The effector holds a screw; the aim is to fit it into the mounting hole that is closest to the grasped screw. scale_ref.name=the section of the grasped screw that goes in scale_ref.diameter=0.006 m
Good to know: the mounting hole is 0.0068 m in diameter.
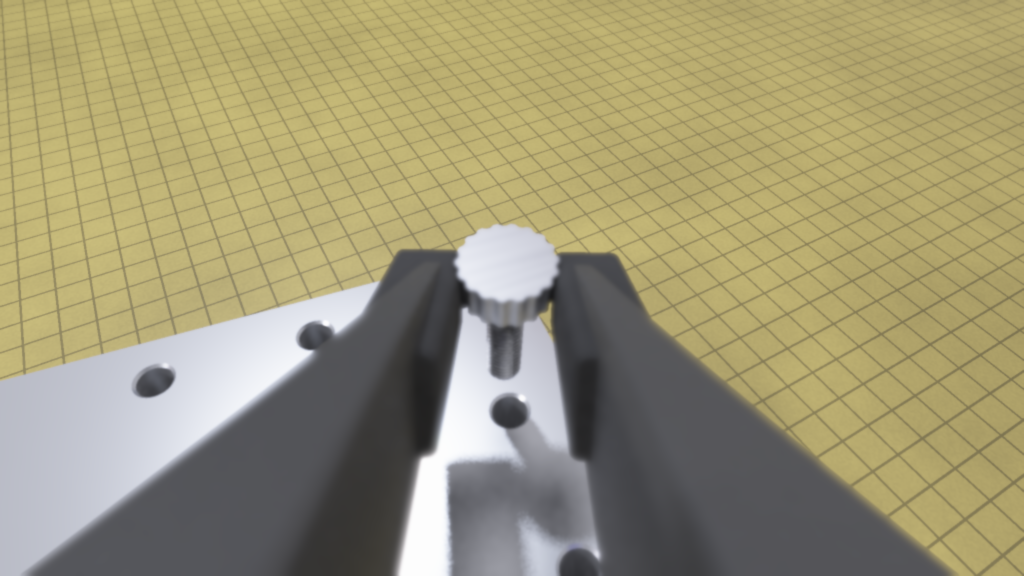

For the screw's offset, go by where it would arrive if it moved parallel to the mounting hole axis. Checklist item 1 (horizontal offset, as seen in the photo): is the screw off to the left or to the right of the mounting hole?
Left

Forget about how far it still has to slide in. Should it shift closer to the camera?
Yes

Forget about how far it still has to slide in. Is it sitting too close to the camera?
No

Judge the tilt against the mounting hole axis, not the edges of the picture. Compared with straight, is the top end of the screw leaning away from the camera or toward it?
Toward
